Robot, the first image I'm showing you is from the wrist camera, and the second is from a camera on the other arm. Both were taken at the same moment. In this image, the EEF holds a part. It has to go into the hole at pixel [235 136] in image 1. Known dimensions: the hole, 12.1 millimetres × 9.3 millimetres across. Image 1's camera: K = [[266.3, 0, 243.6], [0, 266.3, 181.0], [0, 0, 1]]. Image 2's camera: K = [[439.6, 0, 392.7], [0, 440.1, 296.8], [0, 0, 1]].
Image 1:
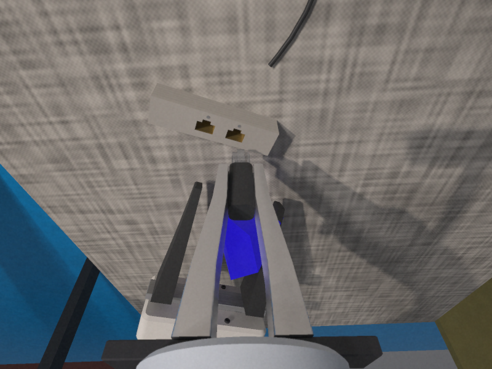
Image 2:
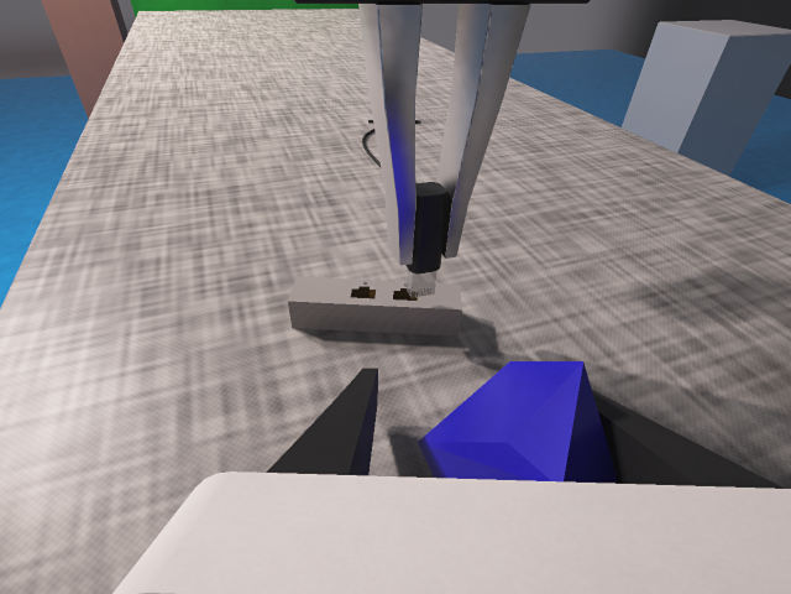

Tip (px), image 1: (240, 156)
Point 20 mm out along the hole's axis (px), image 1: (234, 155)
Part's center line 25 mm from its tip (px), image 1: (241, 180)
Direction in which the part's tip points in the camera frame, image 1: [-0.02, -0.67, 0.74]
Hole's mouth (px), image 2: (405, 295)
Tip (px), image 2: (420, 292)
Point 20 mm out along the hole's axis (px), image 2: (407, 262)
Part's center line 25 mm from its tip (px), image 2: (423, 245)
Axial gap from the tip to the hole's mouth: 9 mm
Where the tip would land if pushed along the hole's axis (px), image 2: (419, 307)
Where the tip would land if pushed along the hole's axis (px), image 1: (240, 147)

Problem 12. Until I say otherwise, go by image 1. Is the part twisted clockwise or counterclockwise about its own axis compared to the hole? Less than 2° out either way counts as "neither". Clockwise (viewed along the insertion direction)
Counterclockwise

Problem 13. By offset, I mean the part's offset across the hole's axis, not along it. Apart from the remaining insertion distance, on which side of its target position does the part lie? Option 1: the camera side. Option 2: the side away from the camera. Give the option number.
2

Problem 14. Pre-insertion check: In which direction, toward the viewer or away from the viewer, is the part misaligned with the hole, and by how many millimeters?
Away from the viewer, 10 mm
